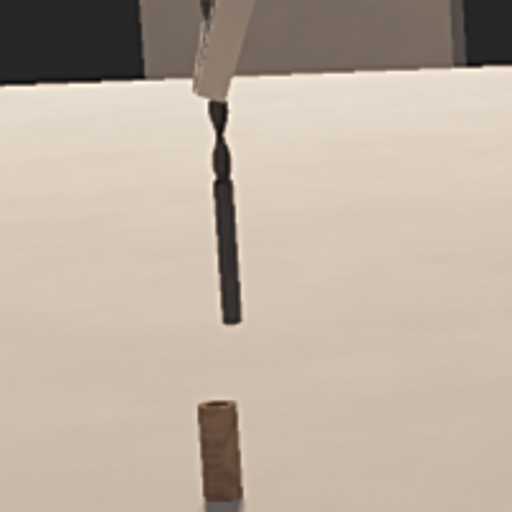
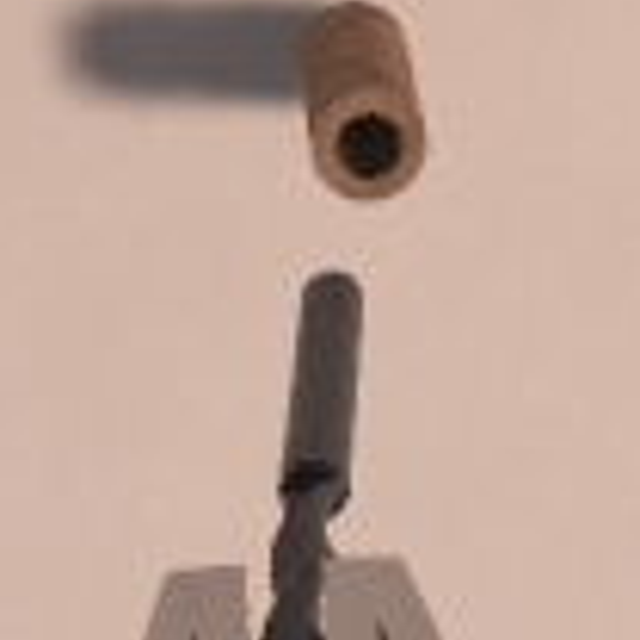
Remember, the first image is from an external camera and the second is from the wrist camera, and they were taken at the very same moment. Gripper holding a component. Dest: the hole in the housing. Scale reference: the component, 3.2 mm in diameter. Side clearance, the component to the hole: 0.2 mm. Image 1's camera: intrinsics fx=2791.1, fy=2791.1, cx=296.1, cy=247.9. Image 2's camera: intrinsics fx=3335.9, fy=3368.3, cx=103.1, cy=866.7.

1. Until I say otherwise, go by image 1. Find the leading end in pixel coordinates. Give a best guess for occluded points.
(232, 323)
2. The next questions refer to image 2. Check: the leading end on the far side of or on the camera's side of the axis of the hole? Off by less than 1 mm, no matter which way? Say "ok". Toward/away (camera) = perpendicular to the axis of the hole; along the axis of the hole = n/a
Far side
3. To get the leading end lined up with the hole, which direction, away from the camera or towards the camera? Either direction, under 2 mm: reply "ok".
Towards
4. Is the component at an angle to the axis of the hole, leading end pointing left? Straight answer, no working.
No
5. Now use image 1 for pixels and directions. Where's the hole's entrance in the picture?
(216, 404)
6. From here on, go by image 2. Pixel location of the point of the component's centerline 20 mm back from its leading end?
(316, 468)
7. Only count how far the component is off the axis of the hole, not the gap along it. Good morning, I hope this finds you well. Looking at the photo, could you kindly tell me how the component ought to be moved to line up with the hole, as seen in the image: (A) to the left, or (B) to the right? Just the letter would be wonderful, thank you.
B
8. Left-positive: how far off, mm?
3 mm
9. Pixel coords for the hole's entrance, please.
(368, 146)
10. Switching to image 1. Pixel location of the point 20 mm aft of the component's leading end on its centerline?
(224, 196)
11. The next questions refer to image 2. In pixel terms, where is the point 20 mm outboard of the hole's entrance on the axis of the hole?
(393, 291)
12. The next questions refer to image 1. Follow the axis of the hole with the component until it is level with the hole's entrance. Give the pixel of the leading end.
(238, 405)
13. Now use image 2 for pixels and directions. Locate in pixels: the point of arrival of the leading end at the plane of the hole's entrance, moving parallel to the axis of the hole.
(321, 204)
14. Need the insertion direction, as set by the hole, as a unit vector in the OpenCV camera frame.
[0.01, -0.53, 0.85]
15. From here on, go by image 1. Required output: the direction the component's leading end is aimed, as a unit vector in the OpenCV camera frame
[0.06, 0.97, 0.23]
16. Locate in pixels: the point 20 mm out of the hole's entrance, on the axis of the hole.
(208, 277)
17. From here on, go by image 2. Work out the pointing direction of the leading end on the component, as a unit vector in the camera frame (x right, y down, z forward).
[0.10, -0.53, 0.84]
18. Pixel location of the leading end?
(333, 298)
